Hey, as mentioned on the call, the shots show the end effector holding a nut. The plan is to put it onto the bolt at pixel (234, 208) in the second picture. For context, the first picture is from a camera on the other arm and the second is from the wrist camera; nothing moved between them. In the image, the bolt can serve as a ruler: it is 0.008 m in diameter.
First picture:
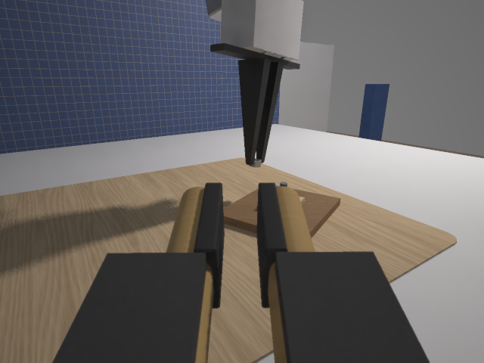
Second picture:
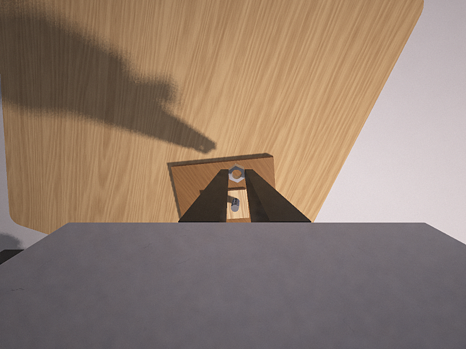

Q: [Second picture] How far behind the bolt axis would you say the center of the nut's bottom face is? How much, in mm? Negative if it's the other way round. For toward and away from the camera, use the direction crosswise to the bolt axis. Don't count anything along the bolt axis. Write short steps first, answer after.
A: The second picture: leading end at (236, 171), bolt at (234, 208)
The first picture: leading end at (254, 165), bolt at (283, 182)
Let g be the gap along the axis, d the offset away from the second picture's camera, and s the offset to the right in the second picture
s ≈ -4.9 mm
In the second picture it looks -30.7 mm out along the axis: 0.46 g + 0.89 d + 0.03 s = -30.7
In the first picture it looks 17.9 mm out along the axis: 0.95 g - 0.22 d + 0.24 s = 17.9
Solving: g = 10.8 mm, d = -39.9 mm
Answer: -39.9
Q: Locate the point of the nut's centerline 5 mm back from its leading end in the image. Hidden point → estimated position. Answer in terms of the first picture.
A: (255, 161)
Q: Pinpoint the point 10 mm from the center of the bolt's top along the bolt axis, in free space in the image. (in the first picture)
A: (284, 173)
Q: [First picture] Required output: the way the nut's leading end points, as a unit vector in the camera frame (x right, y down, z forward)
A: [-0.08, 0.94, 0.34]
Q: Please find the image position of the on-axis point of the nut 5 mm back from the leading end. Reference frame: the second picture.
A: (236, 173)
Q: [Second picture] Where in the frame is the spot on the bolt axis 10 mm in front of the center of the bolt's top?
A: (233, 213)
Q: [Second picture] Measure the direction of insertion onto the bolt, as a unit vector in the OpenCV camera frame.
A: [0.09, -0.29, 0.95]
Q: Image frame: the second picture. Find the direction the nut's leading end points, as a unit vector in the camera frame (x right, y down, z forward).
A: [0.06, -0.36, 0.93]
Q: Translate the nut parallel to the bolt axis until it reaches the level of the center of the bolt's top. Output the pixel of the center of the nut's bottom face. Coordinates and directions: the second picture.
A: (237, 168)
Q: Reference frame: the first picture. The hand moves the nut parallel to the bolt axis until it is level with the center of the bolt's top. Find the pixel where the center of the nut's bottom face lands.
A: (254, 175)
